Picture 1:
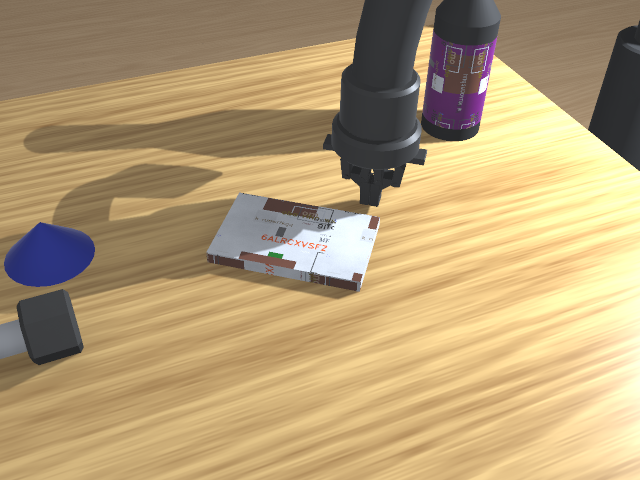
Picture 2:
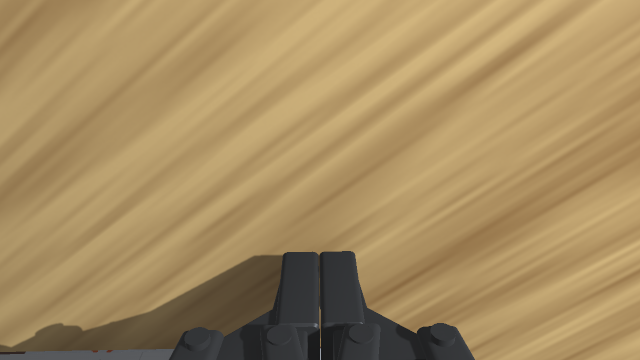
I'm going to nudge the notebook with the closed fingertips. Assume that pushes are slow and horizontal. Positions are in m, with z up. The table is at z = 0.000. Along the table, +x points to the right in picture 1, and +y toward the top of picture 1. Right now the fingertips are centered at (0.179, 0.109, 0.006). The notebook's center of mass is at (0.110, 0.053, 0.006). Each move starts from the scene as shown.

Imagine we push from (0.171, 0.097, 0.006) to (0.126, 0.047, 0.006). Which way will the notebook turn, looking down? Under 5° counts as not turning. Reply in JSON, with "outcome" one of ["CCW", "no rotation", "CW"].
{"outcome": "CW"}

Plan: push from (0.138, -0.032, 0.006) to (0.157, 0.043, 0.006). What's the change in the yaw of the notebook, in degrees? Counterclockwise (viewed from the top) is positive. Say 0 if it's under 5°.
30

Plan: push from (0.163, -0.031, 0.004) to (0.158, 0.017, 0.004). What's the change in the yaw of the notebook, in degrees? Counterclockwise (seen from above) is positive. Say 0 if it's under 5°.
15

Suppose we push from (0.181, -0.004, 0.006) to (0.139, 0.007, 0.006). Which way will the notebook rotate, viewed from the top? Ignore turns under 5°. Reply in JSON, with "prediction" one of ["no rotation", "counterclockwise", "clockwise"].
{"prediction": "clockwise"}

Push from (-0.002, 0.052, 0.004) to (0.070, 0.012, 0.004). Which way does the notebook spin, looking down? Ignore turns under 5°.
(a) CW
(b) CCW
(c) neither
b

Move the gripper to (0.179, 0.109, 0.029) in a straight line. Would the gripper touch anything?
No

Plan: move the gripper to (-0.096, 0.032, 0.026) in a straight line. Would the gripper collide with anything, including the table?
Yes

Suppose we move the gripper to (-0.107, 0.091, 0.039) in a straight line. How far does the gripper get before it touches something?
All the way

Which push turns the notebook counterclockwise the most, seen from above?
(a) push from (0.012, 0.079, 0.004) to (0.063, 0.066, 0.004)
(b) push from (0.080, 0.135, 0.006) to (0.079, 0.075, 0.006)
(b)

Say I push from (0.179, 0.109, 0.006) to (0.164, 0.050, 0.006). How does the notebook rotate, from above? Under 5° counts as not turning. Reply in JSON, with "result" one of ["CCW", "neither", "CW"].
{"result": "CW"}

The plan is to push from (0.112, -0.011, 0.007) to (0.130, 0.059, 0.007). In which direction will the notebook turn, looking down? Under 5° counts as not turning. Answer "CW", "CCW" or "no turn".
CCW

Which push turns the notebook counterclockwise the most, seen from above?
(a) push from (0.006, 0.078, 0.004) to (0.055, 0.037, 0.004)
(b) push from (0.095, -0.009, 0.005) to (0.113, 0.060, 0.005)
(a)

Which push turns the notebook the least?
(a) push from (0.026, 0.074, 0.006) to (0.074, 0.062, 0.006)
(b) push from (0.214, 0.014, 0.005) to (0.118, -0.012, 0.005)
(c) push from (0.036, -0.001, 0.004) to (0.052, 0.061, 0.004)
(a)
